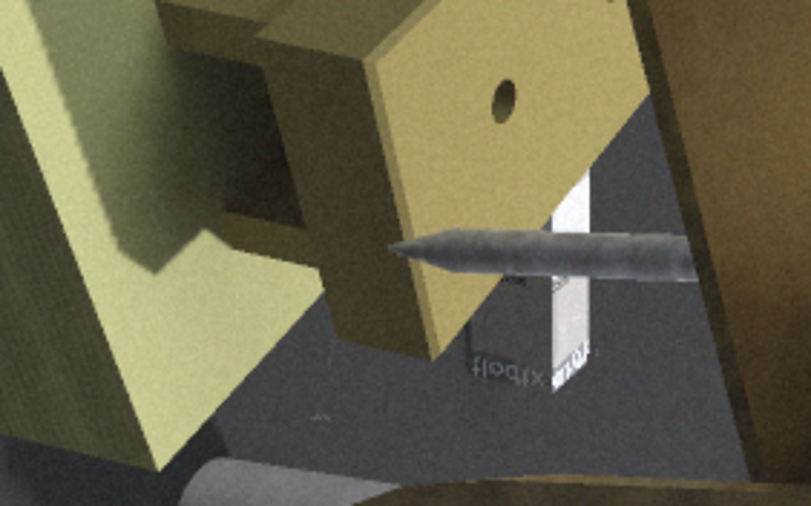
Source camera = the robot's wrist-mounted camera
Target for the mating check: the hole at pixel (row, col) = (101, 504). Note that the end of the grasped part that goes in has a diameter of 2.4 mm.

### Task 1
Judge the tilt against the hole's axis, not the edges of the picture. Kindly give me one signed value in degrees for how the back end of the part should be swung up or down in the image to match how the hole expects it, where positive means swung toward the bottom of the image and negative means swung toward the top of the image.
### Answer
+10°

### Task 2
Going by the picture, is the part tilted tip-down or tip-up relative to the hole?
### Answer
tip-down

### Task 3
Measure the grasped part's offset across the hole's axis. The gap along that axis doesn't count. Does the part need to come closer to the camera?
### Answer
No.

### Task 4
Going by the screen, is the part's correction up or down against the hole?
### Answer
The correction is up on the screen.

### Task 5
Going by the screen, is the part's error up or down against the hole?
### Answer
The error is down on the screen.
